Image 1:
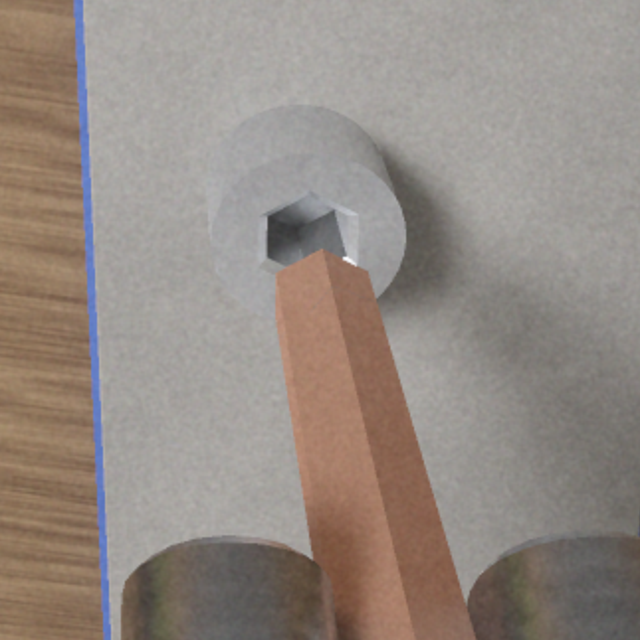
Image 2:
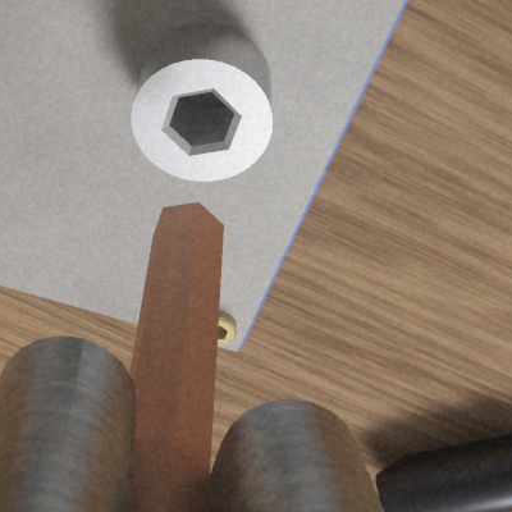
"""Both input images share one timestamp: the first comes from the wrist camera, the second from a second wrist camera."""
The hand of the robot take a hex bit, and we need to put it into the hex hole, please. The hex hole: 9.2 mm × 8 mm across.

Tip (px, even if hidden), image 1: x=320, y=291
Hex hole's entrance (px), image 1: x=308, y=241
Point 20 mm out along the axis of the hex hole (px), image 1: x=333, y=358
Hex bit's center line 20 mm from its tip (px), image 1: x=353, y=441
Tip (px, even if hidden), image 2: x=188, y=227
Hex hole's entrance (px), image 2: x=201, y=123
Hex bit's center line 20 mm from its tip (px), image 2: x=175, y=344
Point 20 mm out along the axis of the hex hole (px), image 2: x=191, y=209
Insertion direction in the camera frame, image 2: [0.12, -0.54, 0.84]
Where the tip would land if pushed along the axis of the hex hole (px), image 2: x=197, y=152
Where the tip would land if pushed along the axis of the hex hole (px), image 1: x=299, y=198
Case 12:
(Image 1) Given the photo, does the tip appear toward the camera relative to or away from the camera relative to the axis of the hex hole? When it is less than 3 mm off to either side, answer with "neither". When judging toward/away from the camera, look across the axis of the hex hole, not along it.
Toward
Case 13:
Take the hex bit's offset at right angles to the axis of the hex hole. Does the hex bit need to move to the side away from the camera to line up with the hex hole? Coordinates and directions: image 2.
No
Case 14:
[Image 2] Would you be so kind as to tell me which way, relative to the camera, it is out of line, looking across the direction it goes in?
Away from the camera
